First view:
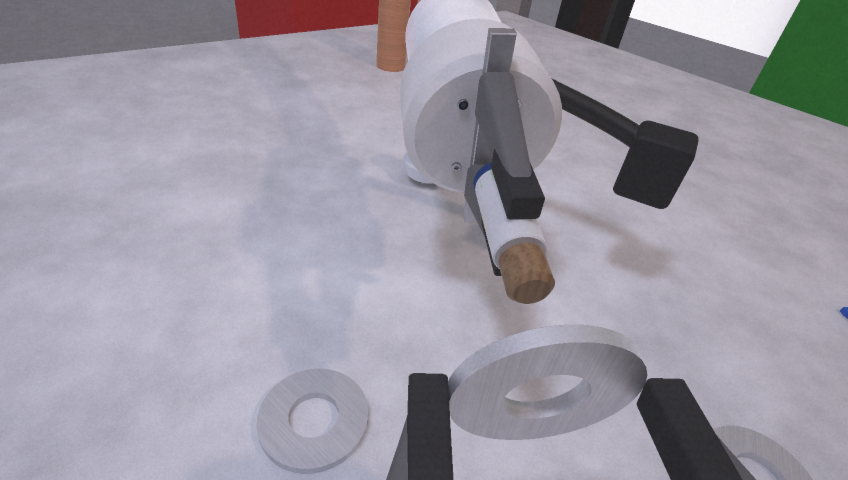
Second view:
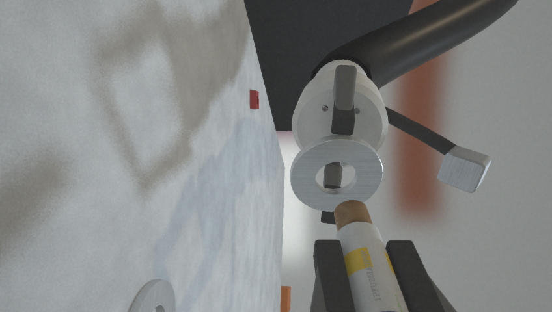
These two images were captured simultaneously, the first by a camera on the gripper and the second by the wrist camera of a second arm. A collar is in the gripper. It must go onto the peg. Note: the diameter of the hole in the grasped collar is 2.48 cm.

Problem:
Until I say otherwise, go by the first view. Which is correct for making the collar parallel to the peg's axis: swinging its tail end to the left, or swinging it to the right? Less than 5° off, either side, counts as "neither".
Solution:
neither
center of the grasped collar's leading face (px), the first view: (541, 380)
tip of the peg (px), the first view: (531, 292)
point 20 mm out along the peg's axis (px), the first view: (548, 343)
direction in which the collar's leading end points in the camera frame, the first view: [-0.09, -0.70, 0.71]
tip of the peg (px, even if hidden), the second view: (349, 209)
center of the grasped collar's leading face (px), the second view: (336, 178)
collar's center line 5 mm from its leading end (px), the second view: (334, 173)
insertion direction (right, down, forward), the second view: [0.00, 0.56, -0.83]
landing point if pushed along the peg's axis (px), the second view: (346, 216)
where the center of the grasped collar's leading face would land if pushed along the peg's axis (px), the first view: (516, 294)
